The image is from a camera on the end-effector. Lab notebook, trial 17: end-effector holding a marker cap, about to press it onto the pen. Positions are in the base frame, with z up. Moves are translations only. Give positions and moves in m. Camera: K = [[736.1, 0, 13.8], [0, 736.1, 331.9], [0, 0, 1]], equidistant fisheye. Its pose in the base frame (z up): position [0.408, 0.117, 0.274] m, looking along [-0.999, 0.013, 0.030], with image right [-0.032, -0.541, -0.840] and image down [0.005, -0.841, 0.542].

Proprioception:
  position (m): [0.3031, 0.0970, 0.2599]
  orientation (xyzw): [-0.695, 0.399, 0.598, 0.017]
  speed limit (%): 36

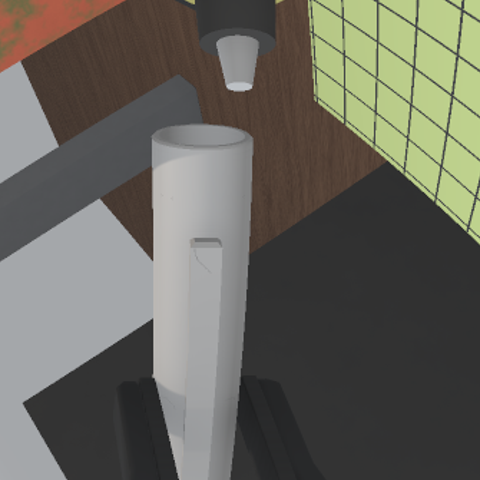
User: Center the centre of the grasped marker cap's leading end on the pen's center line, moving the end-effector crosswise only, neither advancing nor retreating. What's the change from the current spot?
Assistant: [0.0088, -0.0013, -0.0021]
